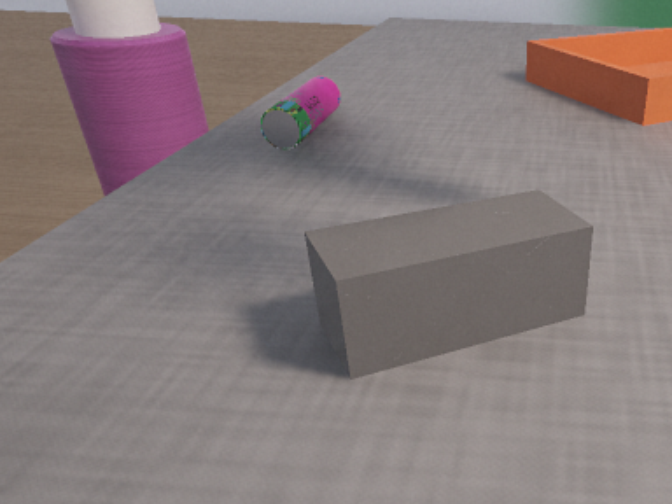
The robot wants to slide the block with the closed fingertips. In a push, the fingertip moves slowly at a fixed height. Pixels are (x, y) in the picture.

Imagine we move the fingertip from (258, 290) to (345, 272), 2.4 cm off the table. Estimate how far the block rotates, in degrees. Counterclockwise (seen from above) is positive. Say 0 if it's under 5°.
0
